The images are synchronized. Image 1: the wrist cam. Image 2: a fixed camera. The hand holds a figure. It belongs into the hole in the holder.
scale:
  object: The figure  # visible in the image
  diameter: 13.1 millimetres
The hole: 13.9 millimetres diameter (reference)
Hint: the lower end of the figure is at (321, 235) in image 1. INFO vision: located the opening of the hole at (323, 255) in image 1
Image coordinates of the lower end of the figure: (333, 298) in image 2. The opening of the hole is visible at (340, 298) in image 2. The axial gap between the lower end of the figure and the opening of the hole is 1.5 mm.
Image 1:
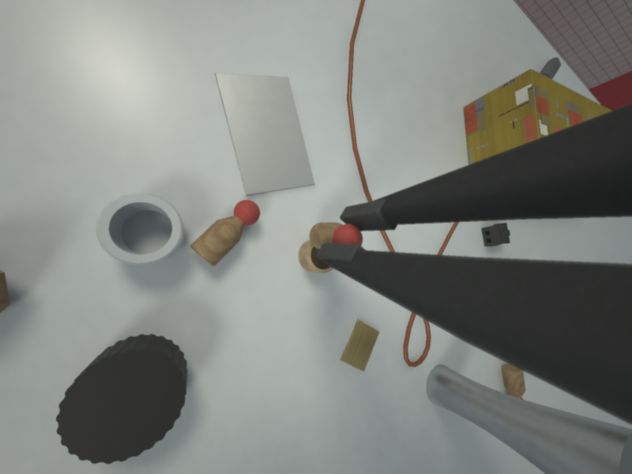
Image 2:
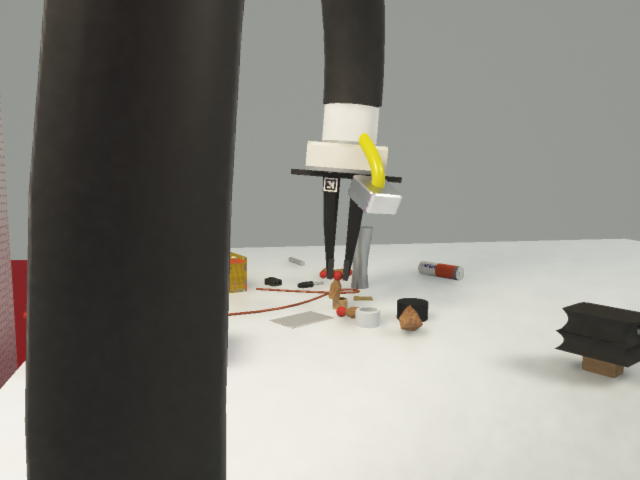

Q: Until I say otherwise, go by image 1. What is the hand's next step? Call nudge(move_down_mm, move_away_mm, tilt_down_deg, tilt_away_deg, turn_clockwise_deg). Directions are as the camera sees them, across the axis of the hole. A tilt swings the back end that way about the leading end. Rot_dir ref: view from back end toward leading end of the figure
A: nudge(9.7, 0.6, -7, 6, 0)
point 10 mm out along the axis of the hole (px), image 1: (333, 255)
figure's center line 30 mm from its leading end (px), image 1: (351, 239)
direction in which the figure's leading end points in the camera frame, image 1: [-0.35, -0.05, 0.93]
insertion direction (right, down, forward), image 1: [-0.43, 0.08, 0.90]
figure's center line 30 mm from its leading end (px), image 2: (338, 273)
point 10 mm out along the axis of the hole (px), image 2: (340, 290)
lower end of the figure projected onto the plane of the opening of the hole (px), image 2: (333, 299)
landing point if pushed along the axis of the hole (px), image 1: (320, 235)
